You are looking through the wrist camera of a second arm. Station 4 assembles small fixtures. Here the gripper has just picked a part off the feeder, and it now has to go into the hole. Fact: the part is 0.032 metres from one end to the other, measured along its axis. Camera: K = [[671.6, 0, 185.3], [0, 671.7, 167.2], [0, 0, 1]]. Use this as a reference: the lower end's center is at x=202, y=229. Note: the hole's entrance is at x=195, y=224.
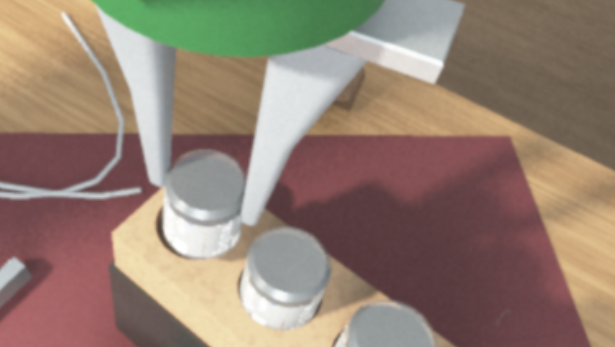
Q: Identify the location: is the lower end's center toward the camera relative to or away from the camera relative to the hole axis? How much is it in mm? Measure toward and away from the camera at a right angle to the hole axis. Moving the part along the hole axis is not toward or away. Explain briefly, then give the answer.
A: Lower end at x=202, y=229, hole at x=195, y=224
Gap along the axis ≈ 6.6 mm
Pushed straight in, it lands at x=201, y=238
Its miss has a component of 13.3 px toward the camera
Scale that way ≈ 2.3 px/mm
Offset = 13.3 / 2.3 = 5.8 mm
Final answer: Toward, 5.8 mm

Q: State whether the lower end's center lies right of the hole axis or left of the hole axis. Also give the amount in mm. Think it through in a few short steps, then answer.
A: Lower end at x=202, y=229, hole at x=195, y=224
Gap along the axis ≈ 6.6 mm
Pushed straight in, it lands at x=201, y=238
Its miss has a component of 6.9 px right
Scale that way ≈ 2.66 px/mm
Offset = 6.9 / 2.66 = 2.6 mm
Final answer: Right, 2.6 mm

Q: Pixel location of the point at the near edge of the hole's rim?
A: x=191, y=259

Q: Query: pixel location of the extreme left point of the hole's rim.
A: x=155, y=220

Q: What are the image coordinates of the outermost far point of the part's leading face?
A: x=204, y=201

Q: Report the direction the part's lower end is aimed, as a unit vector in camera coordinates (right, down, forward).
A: [-0.04, 0.59, 0.81]
